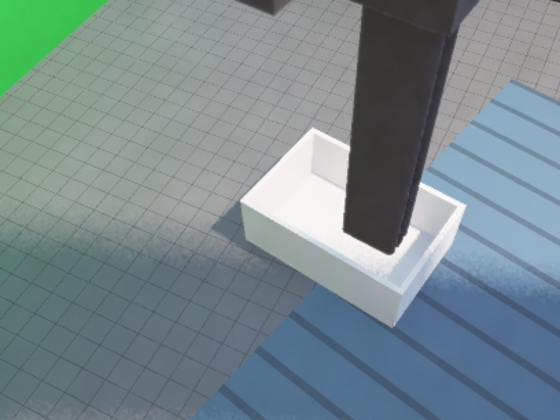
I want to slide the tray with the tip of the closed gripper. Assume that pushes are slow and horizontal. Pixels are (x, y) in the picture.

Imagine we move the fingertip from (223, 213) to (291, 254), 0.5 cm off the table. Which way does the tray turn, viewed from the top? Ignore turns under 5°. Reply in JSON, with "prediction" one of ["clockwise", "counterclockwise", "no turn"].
{"prediction": "counterclockwise"}
